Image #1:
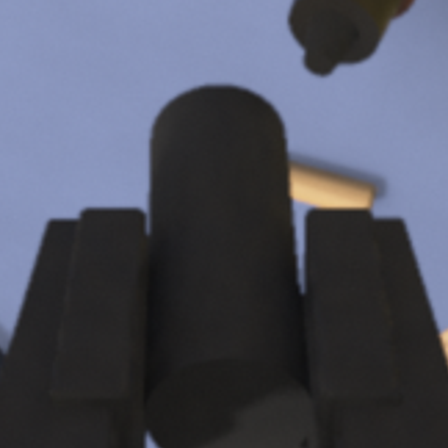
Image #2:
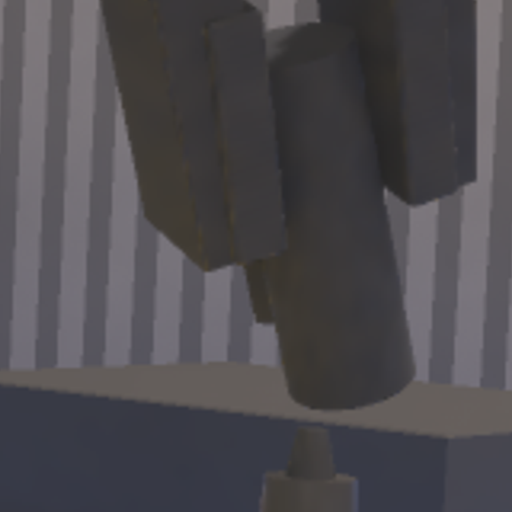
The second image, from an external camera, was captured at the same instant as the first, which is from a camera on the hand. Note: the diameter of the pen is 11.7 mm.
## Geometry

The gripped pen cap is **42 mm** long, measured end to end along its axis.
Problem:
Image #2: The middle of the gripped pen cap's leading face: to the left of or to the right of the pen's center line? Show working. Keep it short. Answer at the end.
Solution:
Leading end at [352, 381], pen at [312, 428]
Gap along the axis ≈ 4.5 mm
Pushed straight on, it lands at [350, 419]
Its miss has a component of 37.0 px right
Scale that way ≈ 8.59 px/mm
Offset = 37.0 / 8.59 = 4.3 mm
=> Right

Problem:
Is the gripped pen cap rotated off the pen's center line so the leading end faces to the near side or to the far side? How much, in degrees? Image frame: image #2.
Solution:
Far side, 21°

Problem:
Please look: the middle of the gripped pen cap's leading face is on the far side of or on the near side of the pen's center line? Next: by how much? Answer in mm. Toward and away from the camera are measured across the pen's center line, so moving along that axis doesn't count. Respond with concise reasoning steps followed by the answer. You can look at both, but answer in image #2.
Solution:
Image #2: leading end at [352, 381], pen at [312, 428]
Image #1: leading end at [218, 139], pen at [318, 65]
Let g be the gap along the axis, d the offset away from image #2's camera, and s the offset to the right in image #2
s ≈ 4.3 mm
In image #2 it looks 5.8 mm out along the axis: 1.0 g + 0.09 d = 5.8
In image #1 it looks 12.0 mm out along the axis: 0.75 g + 0.65 d - 0.13 s = 12.0
Solving: g = 4.5 mm, d = 14.1 mm
=> Far side, 14.1 mm

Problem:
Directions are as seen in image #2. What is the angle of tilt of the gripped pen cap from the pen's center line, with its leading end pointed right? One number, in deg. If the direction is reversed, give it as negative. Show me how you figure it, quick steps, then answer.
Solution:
Leading end at [352, 381]
30 mm back along its center line: [307, 148]
If it were straight, that would be at [365, 129]
The difference has a component of 57.3 px left
At about 8.6 px/mm, that's 57.3 / 8.6 = 6.7 mm
Its tail end leans asin(6.7 / 30) = 13° that way, so its leading end points right
=> 13
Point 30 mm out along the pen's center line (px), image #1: [224, 283]
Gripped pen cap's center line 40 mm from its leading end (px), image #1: [227, 398]
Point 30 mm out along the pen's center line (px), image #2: [326, 164]
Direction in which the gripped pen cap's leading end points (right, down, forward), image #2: [0.20, 0.89, 0.40]
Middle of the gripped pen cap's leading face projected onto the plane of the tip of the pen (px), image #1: [231, 110]

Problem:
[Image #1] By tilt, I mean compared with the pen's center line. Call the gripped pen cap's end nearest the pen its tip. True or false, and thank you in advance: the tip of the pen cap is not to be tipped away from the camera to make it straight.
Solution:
True

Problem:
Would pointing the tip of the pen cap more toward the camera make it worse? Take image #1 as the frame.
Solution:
No

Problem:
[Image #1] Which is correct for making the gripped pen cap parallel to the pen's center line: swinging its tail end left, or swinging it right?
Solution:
Left

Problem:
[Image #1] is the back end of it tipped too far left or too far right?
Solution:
right
